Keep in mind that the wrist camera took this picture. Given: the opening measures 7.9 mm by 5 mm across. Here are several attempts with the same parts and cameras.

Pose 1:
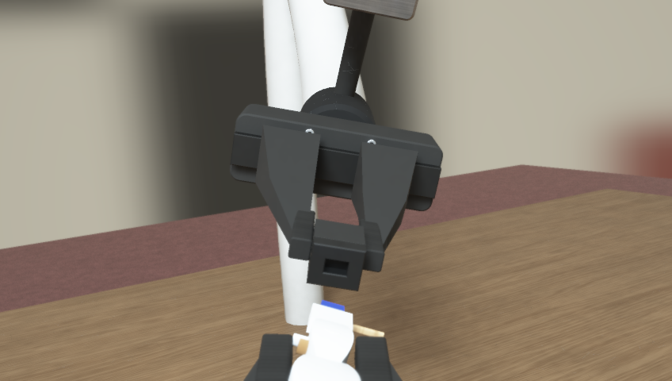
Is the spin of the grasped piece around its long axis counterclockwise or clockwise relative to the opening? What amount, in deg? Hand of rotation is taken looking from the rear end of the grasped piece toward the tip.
clockwise, 6°
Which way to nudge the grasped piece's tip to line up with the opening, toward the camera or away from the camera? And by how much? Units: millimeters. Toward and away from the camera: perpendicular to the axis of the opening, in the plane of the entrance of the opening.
toward, 1 mm
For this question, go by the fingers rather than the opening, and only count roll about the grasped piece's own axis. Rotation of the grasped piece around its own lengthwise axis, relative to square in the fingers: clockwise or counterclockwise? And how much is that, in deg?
clockwise, 14°
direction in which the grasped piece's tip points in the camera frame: [0.03, -0.20, 0.98]

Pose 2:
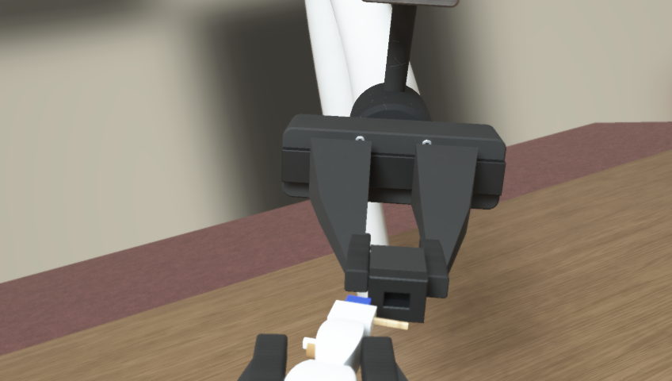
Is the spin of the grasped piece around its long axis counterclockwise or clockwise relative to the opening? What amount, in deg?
0°
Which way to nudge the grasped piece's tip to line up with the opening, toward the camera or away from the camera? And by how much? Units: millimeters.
away, 4 mm
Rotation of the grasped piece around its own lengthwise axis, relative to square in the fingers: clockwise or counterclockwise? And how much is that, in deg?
0°
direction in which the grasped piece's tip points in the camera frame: [0.24, -0.29, 0.93]

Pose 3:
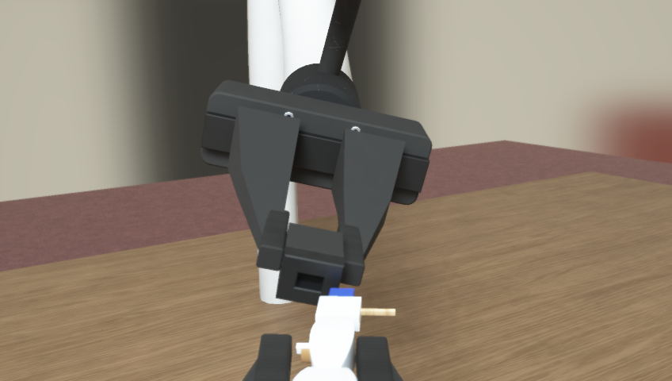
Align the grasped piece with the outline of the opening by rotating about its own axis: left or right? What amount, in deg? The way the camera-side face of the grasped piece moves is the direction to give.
right, 16°
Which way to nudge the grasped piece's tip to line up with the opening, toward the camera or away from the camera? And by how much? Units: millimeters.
toward, 2 mm
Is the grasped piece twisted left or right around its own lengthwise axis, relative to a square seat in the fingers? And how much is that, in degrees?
left, 6°
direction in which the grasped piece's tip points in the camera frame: [0.11, -0.39, 0.91]

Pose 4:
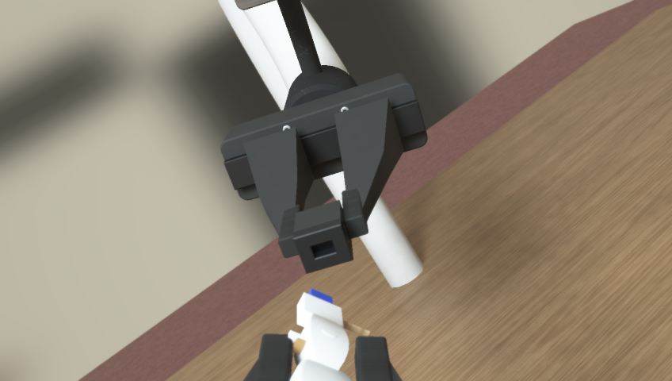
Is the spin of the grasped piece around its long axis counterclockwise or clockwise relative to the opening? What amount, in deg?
clockwise, 45°
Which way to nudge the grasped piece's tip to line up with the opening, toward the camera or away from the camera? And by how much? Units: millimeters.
away, 4 mm
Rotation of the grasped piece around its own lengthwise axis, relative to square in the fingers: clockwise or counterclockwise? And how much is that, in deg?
clockwise, 25°
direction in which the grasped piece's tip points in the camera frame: [-0.05, -0.34, 0.94]

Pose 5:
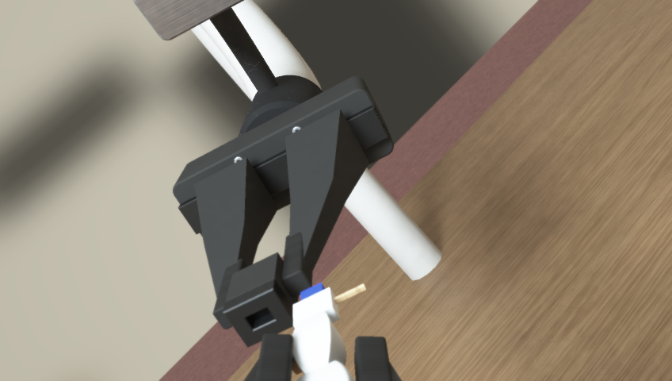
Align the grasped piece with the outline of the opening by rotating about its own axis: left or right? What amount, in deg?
0°
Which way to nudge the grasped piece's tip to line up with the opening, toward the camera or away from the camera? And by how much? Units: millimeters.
away, 15 mm
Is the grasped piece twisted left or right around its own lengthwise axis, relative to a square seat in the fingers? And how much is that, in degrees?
left, 30°
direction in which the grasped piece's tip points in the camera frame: [-0.08, -0.41, 0.91]

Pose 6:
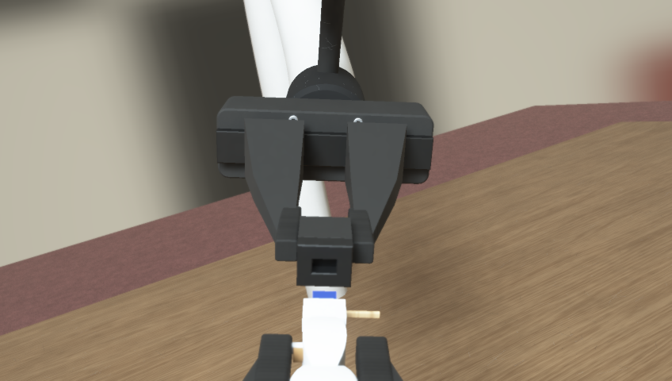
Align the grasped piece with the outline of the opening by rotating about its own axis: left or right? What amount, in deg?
0°
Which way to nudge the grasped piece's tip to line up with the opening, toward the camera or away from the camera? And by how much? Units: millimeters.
0 mm
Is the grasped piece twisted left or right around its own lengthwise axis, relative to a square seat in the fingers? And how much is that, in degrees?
0°
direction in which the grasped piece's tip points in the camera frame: [-0.02, -0.35, 0.94]

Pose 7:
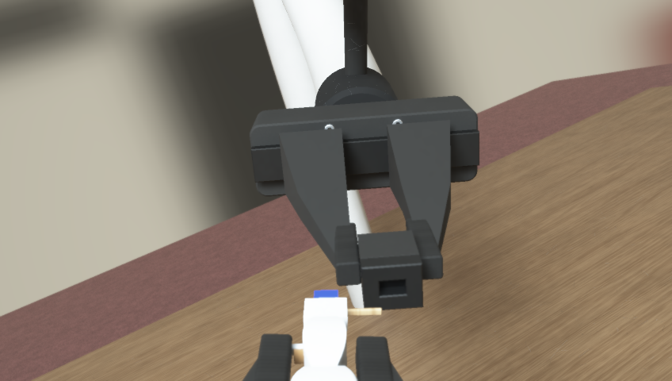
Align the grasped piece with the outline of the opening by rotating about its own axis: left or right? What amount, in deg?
left, 3°
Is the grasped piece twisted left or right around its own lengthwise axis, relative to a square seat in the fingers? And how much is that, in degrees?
left, 4°
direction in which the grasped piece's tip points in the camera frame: [0.00, -0.36, 0.93]
